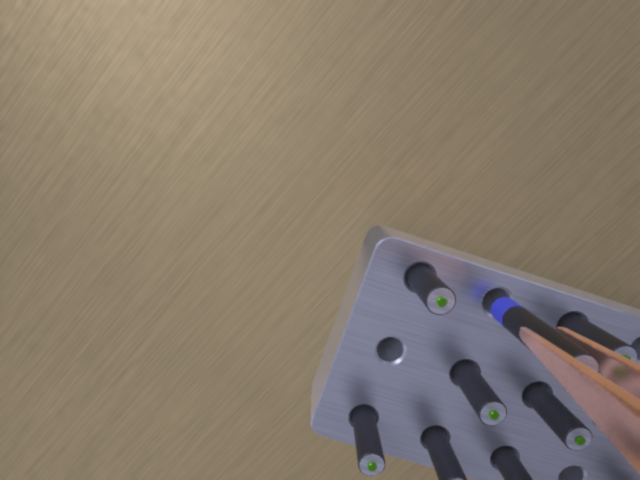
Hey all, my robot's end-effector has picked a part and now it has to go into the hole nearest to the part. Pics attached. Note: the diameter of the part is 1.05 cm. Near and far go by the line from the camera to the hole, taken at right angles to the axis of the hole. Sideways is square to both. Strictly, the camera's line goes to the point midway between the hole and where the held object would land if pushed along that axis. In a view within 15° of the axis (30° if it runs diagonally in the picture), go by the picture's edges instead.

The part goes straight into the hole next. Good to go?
Not yet. Shift the part 0.7 mm up in the image and 0.6 mm closer to the camera. Then guide it straight in.
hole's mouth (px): (497, 302)
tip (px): (503, 308)
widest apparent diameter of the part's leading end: 26 px
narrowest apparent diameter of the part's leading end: 22 px
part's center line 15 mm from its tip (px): (524, 325)
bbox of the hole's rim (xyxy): [483, 288, 511, 315]
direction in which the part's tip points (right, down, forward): [0.00, -0.21, 0.98]
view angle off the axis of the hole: 33.7 degrees
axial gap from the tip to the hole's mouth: 4.9 mm
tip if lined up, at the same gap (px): (503, 306)
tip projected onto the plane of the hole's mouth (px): (497, 304)
